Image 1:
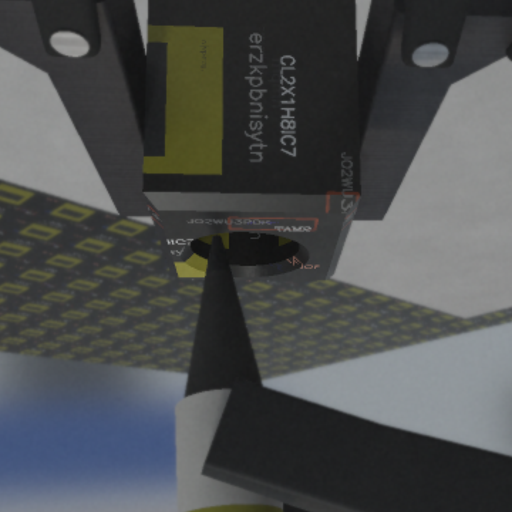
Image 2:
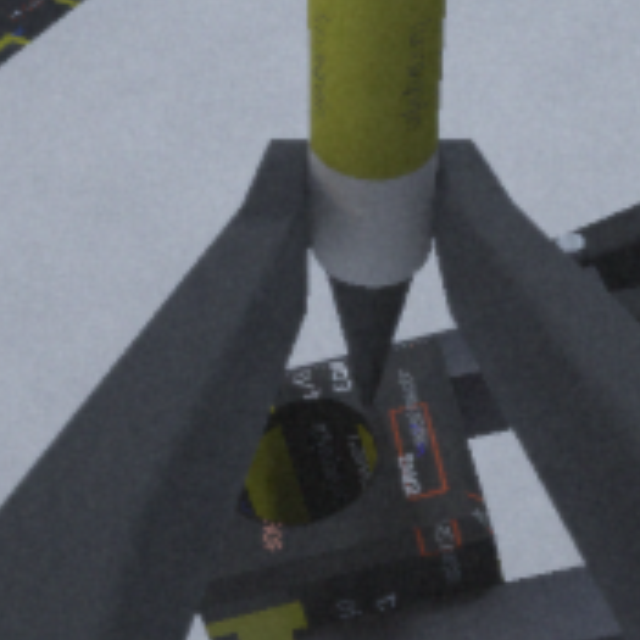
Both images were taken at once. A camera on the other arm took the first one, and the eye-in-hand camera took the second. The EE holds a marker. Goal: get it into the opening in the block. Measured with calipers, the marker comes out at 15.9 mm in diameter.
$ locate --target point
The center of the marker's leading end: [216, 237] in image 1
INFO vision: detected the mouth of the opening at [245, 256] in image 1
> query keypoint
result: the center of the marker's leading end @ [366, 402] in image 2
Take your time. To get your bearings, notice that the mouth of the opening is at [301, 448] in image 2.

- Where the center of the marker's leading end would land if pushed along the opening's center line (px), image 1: [216, 235]
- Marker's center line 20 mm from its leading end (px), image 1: [222, 341]
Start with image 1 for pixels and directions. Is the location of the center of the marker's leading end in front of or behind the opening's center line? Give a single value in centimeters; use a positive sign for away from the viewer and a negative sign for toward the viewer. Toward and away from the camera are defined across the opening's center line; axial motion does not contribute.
-1.02
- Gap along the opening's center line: 0.03 cm
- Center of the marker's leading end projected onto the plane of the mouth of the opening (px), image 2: [367, 404]
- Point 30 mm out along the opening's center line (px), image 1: [244, 413]
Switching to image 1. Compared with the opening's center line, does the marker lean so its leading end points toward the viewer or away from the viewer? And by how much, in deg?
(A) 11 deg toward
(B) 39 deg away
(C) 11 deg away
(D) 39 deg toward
C
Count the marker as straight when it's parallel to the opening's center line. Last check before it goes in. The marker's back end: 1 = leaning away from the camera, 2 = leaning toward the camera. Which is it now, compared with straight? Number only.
2
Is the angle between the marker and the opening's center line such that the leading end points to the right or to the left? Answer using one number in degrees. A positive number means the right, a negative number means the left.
-3
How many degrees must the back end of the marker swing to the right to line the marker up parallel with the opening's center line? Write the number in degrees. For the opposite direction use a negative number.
-3
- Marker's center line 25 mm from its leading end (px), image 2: [370, 277]
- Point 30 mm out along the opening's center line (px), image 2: [252, 293]
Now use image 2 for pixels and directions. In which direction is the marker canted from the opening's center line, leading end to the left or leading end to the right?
Left
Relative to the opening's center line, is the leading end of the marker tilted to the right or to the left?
Left
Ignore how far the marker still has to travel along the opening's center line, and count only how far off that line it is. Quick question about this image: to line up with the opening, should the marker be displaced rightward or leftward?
It should be displaced leftward.
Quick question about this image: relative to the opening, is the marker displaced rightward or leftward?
It's displaced rightward.
